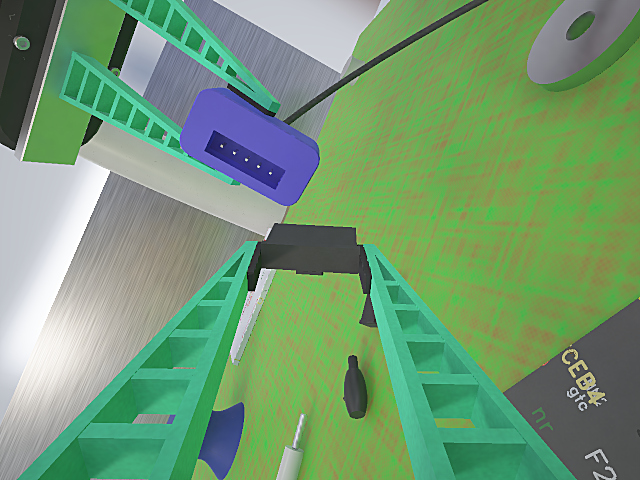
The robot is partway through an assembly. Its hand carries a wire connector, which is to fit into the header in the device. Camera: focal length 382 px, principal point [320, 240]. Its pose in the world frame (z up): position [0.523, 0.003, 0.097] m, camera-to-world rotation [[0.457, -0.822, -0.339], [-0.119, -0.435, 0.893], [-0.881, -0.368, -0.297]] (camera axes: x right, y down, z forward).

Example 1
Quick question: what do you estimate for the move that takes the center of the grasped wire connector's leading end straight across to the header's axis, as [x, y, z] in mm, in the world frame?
[7.8, 3.4, 27.7]
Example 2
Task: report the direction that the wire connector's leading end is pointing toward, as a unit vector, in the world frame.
[0.03, 0.98, -0.19]
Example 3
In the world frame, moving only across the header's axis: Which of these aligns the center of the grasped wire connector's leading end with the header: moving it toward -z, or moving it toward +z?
+z
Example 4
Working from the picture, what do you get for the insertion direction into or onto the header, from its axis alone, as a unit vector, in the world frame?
[0.00, 0.99, -0.12]
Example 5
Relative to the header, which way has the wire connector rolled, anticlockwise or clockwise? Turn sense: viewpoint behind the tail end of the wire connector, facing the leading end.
Anticlockwise
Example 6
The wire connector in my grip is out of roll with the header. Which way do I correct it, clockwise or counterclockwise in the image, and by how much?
Clockwise, by 28°.
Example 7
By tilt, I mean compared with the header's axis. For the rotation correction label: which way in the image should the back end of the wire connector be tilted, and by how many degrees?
Right, 4°
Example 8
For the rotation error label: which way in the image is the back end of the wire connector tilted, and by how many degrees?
Left, 4°
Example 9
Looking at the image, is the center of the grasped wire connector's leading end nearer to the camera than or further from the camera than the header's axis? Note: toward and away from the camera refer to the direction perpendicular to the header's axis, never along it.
Further
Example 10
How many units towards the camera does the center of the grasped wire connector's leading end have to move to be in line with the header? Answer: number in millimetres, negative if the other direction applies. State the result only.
12.1
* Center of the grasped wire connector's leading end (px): [314, 235]
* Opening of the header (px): [245, 160]
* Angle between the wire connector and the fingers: 4°
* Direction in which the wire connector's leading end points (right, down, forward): [0.06, -0.38, 0.92]
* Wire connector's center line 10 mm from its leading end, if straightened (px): [314, 249]
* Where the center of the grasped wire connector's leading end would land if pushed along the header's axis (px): [314, 220]
